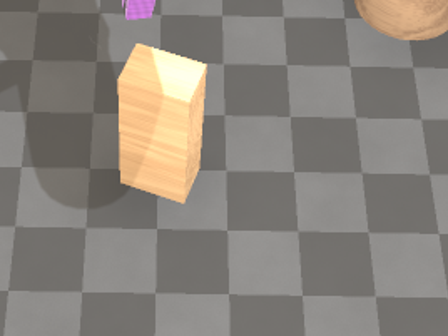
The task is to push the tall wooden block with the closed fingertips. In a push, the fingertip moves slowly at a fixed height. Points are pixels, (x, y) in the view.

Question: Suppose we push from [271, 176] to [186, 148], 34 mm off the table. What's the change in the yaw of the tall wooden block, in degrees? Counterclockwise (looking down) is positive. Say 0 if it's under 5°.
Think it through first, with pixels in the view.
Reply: In the view, it goes mostly left.
The center of mass is at [161, 126]. Projected to the push's height, it's at [160, 140].
The push's line passes through the center of mass.
Pushing left, through the center of mass, slides it with almost no turn.
Answer: 0
